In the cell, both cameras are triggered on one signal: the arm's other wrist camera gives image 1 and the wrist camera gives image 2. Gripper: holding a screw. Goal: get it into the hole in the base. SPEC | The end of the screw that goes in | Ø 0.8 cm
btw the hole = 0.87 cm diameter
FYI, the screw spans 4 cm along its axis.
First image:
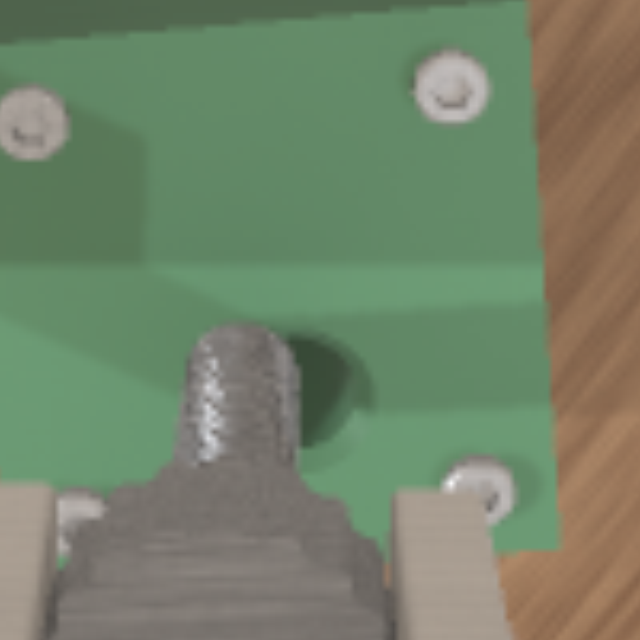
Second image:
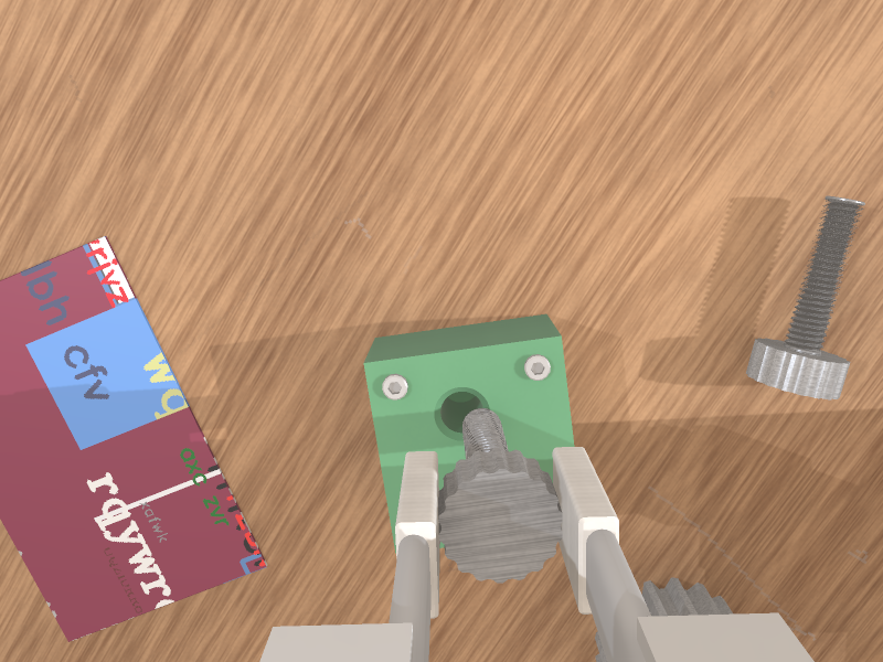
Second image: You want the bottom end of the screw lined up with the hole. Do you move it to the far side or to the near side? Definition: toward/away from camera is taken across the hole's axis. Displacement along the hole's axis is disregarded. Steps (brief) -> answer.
The second image: tip at (481, 425), hole at (462, 414)
The first image: tip at (241, 373), hole at (295, 402)
Let g be the gap along the axis, d the offset away from the second image's camera, and s the offset to the right in the second image
s ≈ 3.7 mm
In the second image it looks 2.5 mm out along the axis: 0.3 g + 0.95 d - 0.04 s = 2.5
In the first image it looks -2.1 mm out along the axis: 0.48 g - 0.88 d - 0.02 s = -2.1
Solving: g = 0.6 mm, d = 2.6 mm
So: Near side
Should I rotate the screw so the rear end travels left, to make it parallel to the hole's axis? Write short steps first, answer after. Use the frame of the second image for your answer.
Tip at (481, 425)
30 mm back along its center line: (495, 495)
If it were straight, that would be at (488, 484)
The difference has a component of 5.6 px right
At about 6.13 px/mm, that's 5.6 / 6.13 = 0.9 mm
Its rear end leans asin(0.9 / 30) = 2° that way, so its tip points left
So: Yes
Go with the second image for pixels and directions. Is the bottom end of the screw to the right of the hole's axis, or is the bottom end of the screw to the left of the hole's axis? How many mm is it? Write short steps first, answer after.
Tip at (481, 425), hole at (462, 414)
Gap along the axis ≈ 0.4 mm
Pushed straight in, it lands at (481, 425)
Its miss has a component of 18.2 px right
Scale that way ≈ 5.0 px/mm
Offset = 18.2 / 5.0 = 3.6 mm
So: Right, 3.6 mm
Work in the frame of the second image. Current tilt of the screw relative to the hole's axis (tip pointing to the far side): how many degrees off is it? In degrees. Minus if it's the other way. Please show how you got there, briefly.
Tip at (481, 425)
30 mm back along its center line: (495, 495)
If it were straight, that would be at (488, 484)
The difference has a component of 11.9 px to the far side
At about 5.76 px/mm, that's 11.9 / 5.76 = 2.1 mm
Its rear end leans asin(2.1 / 30) = 4° that way, so its tip points to the near side
So: -4
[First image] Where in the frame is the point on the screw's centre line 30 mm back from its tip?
(225, 593)
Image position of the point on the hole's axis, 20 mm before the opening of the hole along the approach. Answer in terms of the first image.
(303, 562)
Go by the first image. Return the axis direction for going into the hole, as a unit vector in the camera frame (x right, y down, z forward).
[0.00, -0.25, 0.97]
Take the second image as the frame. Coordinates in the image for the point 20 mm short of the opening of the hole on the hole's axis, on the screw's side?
(463, 448)
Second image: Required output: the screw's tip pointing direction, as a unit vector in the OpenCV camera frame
[-0.02, -0.26, 0.96]
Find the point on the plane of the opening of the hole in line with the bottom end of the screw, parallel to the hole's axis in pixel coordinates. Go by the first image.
(241, 370)
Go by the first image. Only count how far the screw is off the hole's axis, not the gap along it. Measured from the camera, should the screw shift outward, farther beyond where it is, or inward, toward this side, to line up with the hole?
Outward
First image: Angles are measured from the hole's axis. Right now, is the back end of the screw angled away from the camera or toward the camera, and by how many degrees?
Toward the camera, 4 degrees
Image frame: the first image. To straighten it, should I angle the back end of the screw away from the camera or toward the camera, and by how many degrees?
Away from the camera, 4 degrees
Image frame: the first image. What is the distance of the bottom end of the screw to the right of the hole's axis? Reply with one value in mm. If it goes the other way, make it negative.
-3.7
